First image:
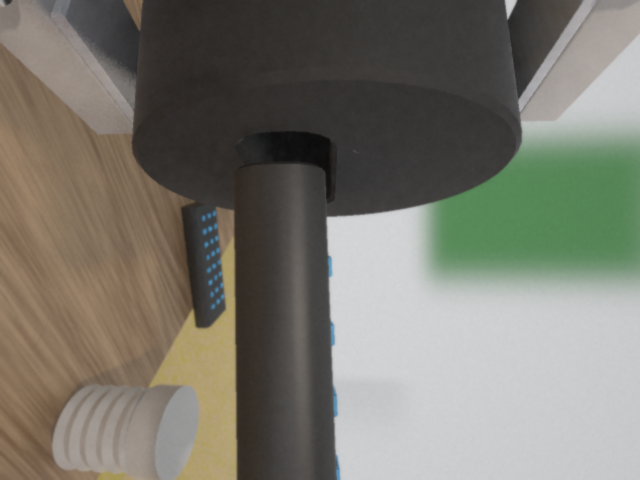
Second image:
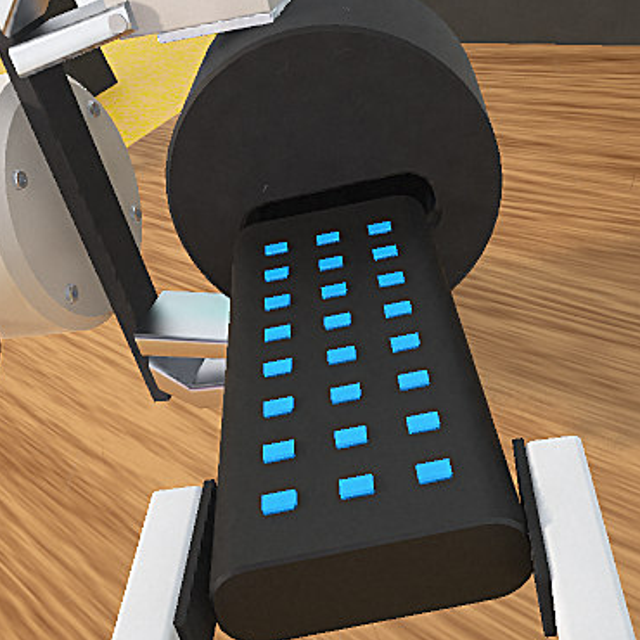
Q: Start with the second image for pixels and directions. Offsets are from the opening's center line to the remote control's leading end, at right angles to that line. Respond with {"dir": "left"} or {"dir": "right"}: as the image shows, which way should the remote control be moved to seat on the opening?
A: {"dir": "right"}
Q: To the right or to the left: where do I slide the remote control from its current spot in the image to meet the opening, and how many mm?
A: To the right, 2.1 mm
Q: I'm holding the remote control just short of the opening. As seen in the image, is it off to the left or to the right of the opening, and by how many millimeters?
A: To the left, 2.1 mm
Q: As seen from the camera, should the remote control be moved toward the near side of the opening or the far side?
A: near
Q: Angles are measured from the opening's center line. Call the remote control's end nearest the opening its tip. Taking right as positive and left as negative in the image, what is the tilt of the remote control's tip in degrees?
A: -4°
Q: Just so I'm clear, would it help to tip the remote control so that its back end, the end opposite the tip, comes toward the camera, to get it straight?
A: No
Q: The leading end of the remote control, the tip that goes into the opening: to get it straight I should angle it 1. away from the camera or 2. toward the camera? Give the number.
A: 2
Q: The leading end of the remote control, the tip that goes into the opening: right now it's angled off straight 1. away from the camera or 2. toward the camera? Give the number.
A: 1
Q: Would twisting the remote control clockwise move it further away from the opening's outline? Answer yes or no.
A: Yes
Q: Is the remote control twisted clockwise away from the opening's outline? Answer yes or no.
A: Yes
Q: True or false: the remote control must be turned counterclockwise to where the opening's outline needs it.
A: True
